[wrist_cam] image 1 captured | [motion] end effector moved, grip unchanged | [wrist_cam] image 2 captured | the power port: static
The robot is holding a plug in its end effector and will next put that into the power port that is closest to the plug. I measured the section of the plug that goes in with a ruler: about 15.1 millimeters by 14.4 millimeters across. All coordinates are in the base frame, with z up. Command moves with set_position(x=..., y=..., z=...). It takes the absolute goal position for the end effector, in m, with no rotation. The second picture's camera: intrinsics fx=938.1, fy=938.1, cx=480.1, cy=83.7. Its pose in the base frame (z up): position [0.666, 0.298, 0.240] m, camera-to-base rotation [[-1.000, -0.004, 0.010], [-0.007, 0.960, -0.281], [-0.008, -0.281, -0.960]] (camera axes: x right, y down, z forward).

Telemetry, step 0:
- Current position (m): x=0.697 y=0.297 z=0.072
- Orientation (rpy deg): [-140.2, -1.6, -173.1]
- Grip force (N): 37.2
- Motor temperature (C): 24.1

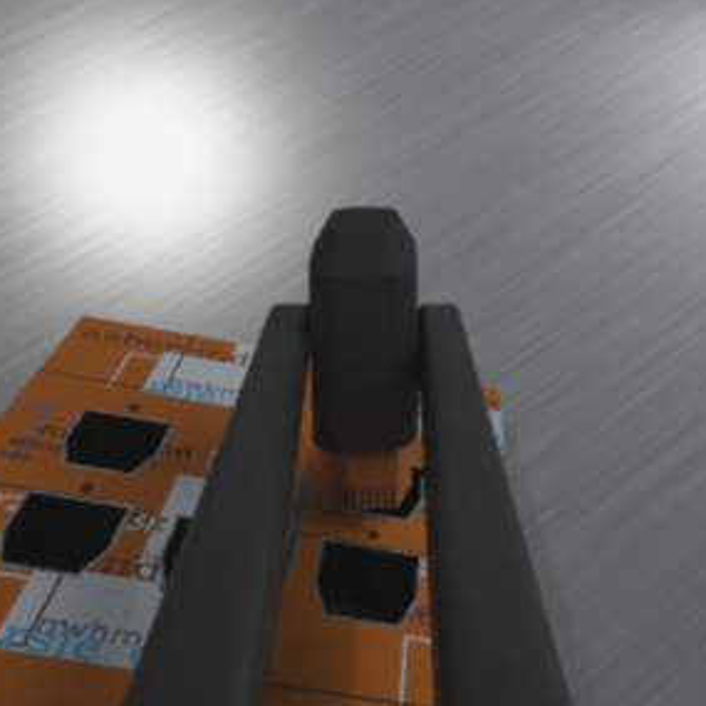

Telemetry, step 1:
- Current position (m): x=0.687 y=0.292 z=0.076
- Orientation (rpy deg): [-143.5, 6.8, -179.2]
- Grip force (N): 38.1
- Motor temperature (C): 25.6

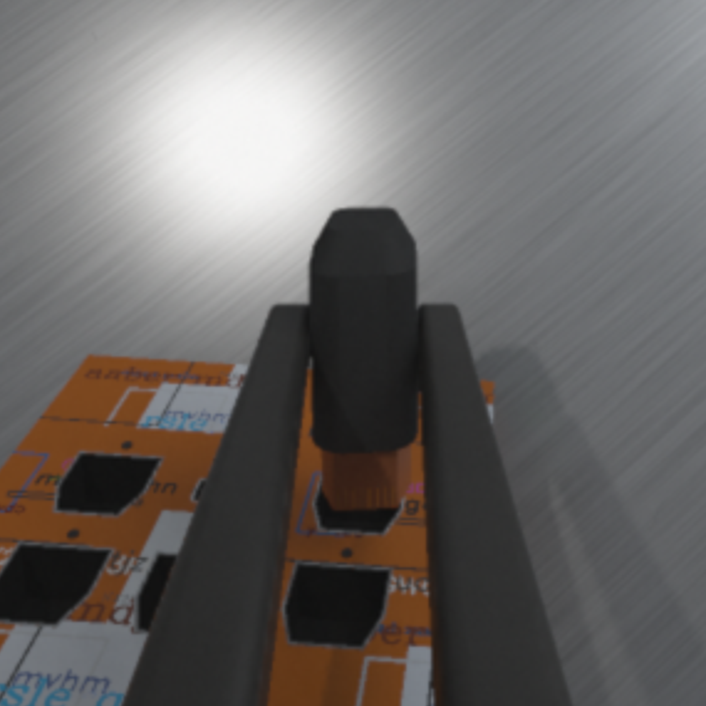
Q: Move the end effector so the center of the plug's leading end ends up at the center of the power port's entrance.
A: set_position(x=0.690, y=0.296, z=0.064)
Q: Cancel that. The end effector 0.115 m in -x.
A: set_position(x=0.572, y=0.292, z=0.076)
